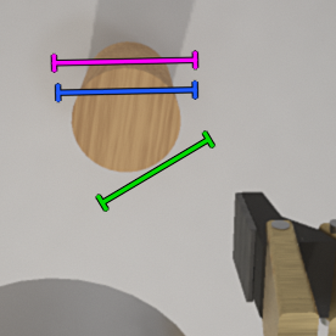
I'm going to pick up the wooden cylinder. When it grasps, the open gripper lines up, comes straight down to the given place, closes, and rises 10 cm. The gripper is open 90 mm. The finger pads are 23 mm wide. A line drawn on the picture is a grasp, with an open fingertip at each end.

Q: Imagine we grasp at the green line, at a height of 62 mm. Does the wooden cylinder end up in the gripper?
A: No.
